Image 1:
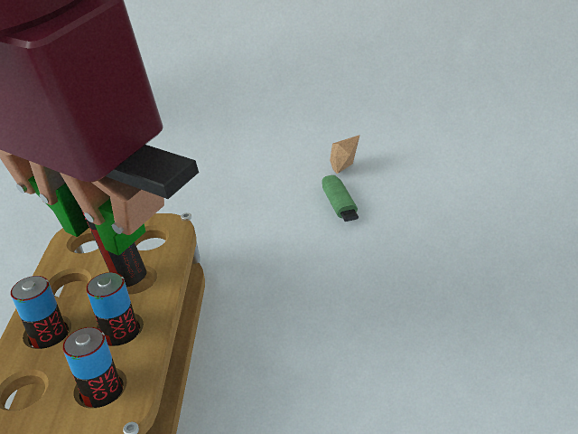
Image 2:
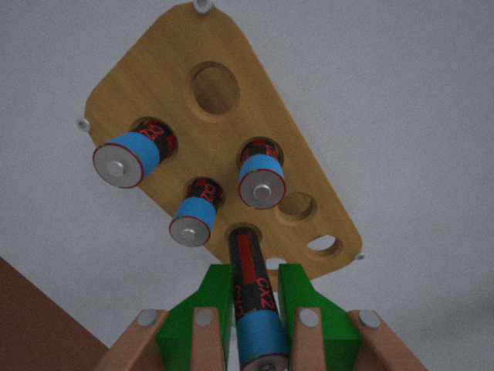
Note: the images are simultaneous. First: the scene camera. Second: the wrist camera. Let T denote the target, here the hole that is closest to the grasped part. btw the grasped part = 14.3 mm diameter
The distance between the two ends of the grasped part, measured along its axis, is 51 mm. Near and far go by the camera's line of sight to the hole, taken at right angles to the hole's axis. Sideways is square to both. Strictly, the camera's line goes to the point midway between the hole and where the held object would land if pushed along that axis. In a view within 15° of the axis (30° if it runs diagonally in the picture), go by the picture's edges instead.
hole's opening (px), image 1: (135, 279)
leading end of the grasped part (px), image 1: (131, 277)
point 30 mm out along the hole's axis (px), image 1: (119, 223)
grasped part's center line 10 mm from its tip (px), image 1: (122, 258)
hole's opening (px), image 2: (243, 237)
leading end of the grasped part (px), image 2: (242, 237)
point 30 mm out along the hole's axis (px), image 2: (239, 295)
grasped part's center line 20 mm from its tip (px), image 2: (249, 272)
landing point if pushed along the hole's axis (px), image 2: (242, 234)
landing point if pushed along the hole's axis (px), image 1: (132, 281)

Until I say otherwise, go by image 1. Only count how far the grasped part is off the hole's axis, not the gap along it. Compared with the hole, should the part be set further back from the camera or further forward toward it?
Further back

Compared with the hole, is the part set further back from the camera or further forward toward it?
Further forward

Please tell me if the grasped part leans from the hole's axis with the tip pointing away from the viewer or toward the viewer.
toward

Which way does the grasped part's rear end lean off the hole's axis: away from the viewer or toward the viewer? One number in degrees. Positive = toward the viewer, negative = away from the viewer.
-8

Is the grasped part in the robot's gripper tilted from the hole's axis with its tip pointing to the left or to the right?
right
